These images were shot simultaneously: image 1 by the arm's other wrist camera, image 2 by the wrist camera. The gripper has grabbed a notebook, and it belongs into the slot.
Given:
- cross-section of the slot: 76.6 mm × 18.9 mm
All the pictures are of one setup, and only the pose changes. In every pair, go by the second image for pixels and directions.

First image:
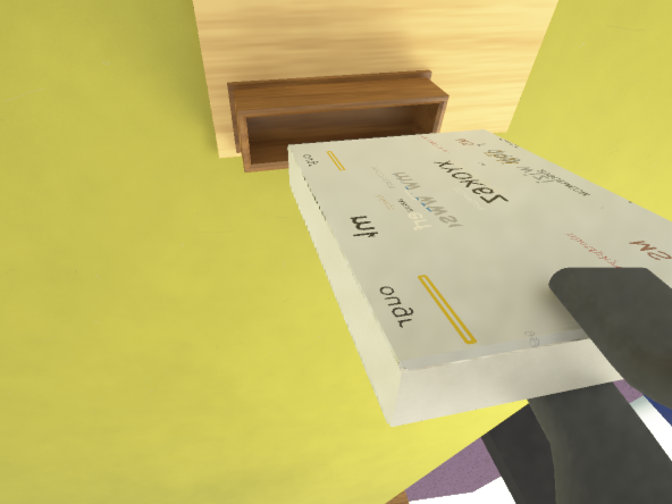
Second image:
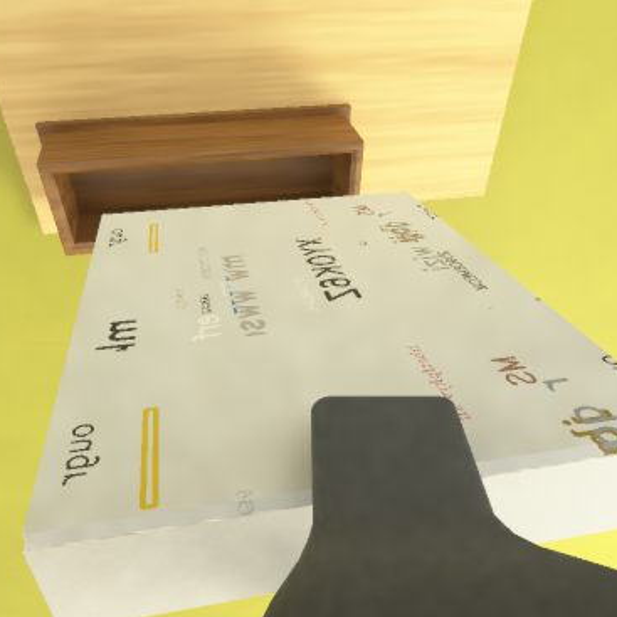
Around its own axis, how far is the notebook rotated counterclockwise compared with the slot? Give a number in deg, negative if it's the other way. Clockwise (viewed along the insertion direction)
0
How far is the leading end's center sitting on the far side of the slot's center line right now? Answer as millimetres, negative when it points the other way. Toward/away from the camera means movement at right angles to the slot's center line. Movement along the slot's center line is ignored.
2.0
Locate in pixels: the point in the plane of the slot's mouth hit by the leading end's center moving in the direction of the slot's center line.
(250, 198)
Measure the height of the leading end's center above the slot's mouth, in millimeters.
19.2

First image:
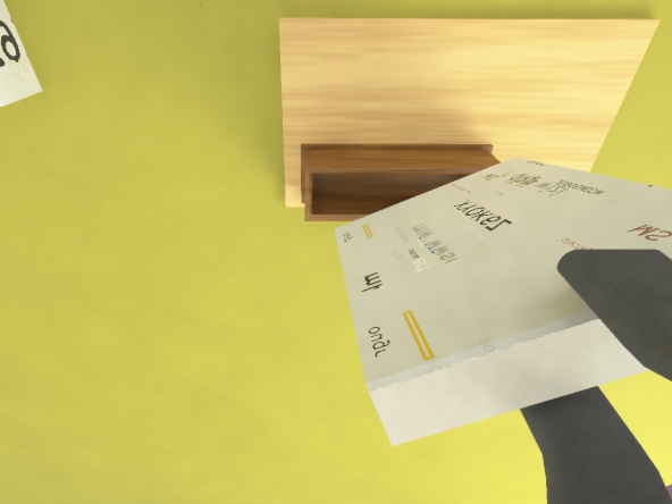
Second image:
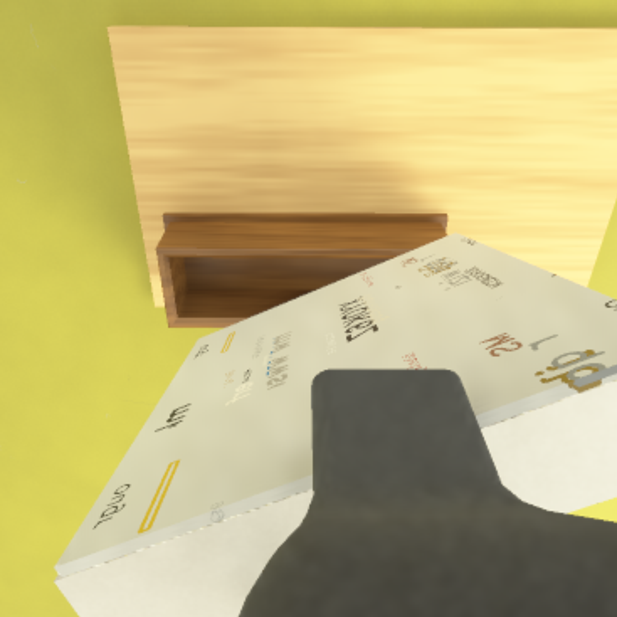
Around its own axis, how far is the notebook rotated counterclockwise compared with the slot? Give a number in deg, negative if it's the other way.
23
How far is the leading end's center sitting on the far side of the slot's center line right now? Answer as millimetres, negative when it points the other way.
0.9
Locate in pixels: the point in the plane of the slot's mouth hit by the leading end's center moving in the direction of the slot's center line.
(330, 292)
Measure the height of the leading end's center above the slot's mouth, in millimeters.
12.5

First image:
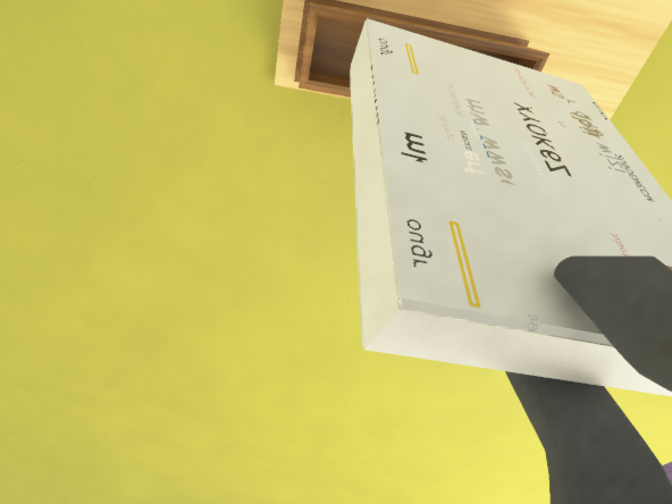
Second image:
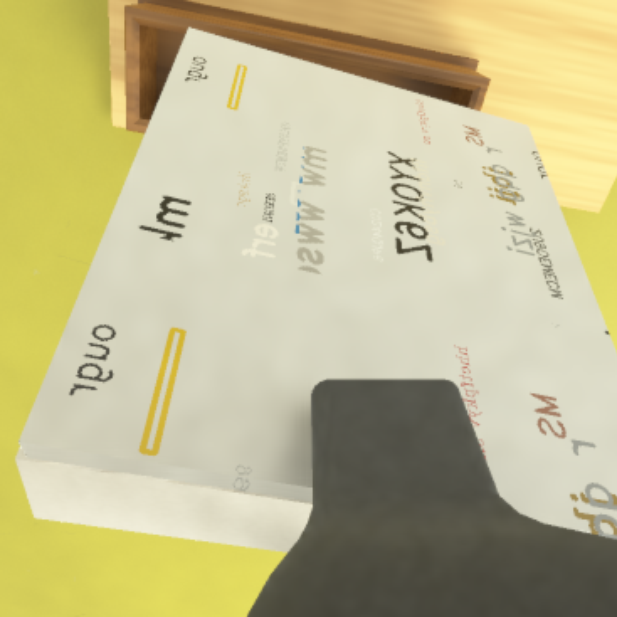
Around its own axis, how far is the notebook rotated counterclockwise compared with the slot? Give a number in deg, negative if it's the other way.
-5
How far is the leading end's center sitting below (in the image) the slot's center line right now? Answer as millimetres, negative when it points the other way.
-0.6
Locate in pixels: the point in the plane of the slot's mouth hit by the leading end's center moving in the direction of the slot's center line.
(351, 102)
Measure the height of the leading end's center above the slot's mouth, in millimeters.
11.8

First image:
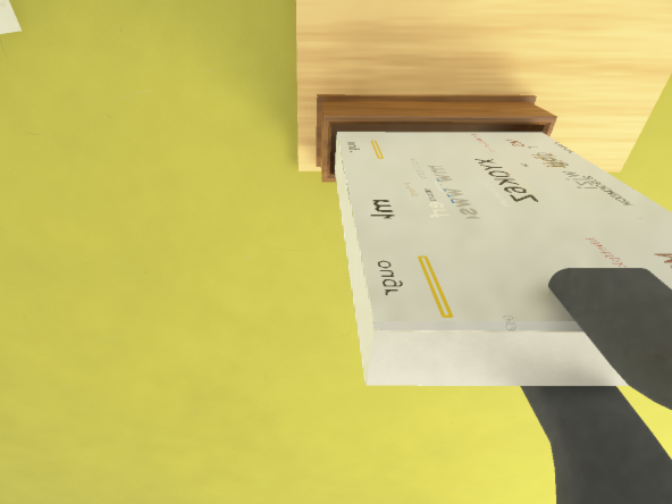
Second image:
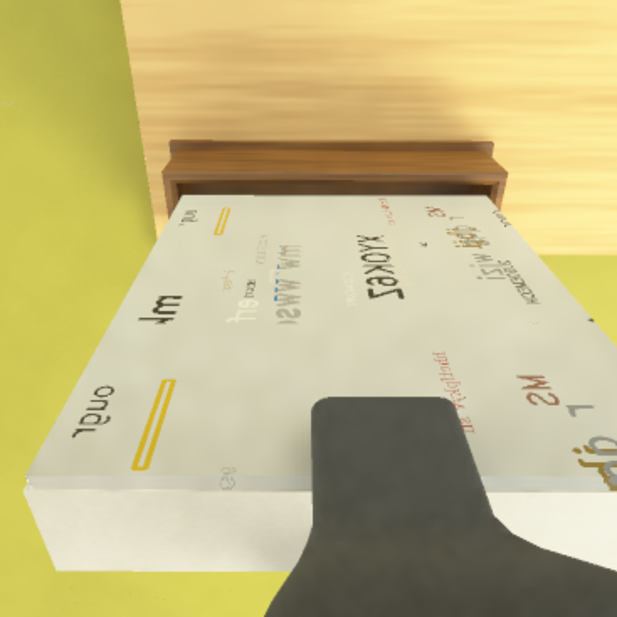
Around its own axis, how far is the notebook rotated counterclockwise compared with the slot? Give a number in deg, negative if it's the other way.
0
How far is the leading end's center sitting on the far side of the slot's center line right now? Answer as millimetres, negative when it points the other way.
0.0
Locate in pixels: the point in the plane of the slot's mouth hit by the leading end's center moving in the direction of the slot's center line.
(333, 224)
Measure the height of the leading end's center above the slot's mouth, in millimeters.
0.7

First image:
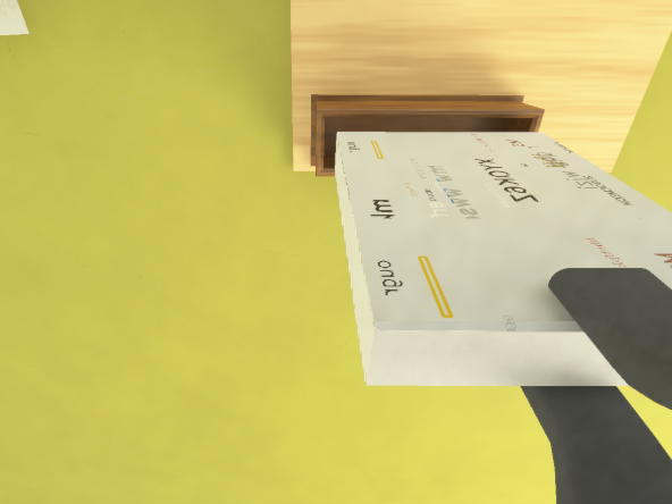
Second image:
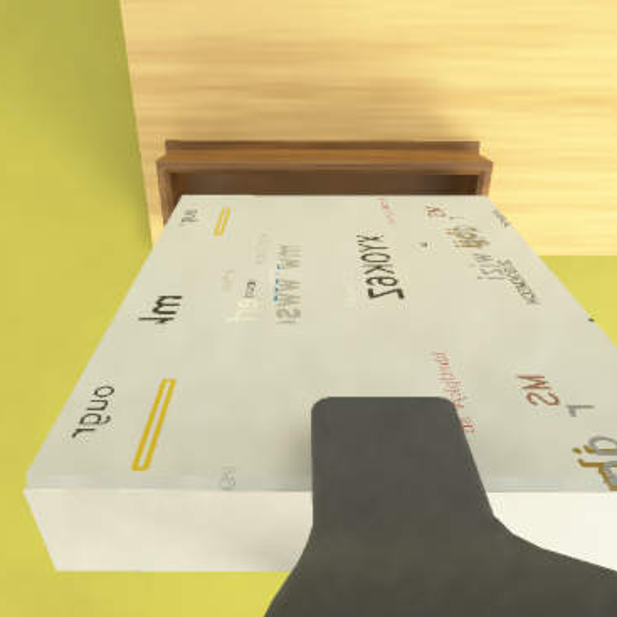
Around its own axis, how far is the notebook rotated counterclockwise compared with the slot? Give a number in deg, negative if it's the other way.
0
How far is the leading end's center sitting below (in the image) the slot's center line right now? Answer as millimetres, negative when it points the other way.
1.6
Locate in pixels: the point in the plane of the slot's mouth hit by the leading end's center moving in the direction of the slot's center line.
(332, 220)
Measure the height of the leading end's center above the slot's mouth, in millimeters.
4.5
